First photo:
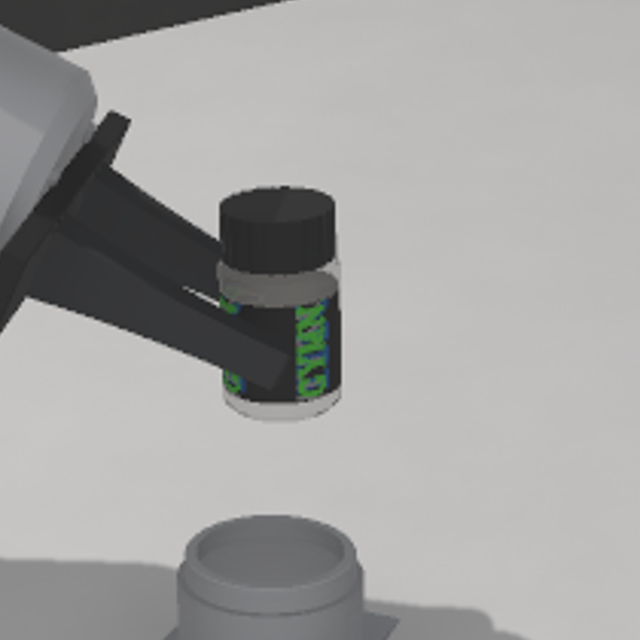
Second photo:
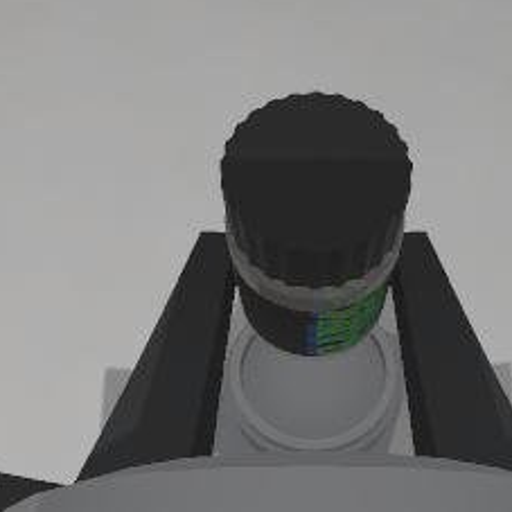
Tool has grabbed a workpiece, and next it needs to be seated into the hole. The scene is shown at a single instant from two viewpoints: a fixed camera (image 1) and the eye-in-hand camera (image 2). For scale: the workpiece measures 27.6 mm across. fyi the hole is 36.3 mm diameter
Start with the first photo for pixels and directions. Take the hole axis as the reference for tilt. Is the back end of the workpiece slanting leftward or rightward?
It slants leftward.
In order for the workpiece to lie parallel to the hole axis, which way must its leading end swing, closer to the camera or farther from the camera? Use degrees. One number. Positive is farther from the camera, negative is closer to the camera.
-0.5
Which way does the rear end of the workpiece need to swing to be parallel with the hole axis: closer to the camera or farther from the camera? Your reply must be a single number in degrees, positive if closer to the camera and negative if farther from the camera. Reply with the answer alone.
-0.5
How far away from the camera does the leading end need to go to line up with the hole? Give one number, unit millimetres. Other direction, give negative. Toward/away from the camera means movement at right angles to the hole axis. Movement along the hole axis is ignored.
0.3
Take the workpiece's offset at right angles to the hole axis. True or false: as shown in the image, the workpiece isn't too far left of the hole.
True
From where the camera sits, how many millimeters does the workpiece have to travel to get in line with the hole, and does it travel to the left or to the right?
3.0 mm, to the left
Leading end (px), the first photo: [282, 402]
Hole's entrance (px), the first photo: [270, 550]
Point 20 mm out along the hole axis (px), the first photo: [270, 474]
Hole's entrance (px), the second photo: [313, 369]
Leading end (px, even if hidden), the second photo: [312, 298]
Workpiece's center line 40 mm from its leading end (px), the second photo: [315, 195]
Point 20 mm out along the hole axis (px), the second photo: [313, 343]
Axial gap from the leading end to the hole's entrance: 38.6 mm
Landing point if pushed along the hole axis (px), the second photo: [312, 358]
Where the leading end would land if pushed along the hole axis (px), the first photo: [282, 551]
